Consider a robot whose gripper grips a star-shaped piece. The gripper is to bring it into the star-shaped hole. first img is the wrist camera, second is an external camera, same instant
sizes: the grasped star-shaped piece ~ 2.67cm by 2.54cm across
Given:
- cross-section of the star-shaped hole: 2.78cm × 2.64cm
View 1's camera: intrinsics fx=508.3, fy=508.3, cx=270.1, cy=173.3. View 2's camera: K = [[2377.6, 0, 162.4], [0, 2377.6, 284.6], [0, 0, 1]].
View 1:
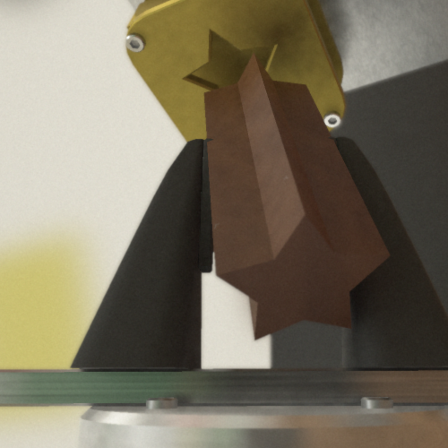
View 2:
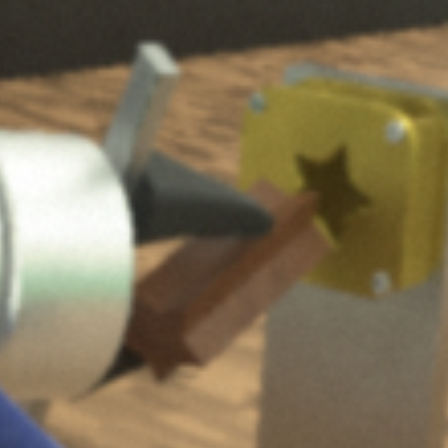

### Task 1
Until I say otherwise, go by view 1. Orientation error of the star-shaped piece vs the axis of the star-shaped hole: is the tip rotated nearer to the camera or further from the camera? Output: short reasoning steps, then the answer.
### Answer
Tip at [256, 103]
50 mm back along its center line: [286, 220]
If it were straight, that would be at [233, 256]
The difference has a component of 36.9 px nearer to the camera
At about 3.41 px/mm, that's 36.9 / 3.41 = 10.8 mm
Its tail end leans asin(10.8 / 50) = 12° that way, so its tip points further from the camera
Answer: further

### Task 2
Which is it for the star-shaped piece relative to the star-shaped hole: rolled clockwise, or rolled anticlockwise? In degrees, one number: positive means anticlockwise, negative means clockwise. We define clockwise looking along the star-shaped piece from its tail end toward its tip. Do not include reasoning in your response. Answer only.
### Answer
-23

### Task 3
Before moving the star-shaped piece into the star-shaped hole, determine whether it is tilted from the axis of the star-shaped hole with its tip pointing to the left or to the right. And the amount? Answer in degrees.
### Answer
left, 9 degrees
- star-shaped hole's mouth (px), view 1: [235, 76]
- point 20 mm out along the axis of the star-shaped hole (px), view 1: [226, 119]
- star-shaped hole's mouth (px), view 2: [326, 193]
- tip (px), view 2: [289, 221]
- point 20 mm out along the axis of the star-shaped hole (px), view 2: [284, 205]
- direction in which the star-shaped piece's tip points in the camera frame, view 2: [0.52, -0.45, 0.73]
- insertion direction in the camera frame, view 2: [0.60, -0.19, 0.78]
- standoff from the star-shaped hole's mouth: 12.5 mm
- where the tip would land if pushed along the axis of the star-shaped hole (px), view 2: [315, 213]
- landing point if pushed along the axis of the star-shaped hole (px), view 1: [260, 77]

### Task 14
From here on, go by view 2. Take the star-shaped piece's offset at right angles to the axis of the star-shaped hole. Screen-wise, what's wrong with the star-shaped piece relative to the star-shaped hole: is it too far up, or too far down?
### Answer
It's too far down on the screen.
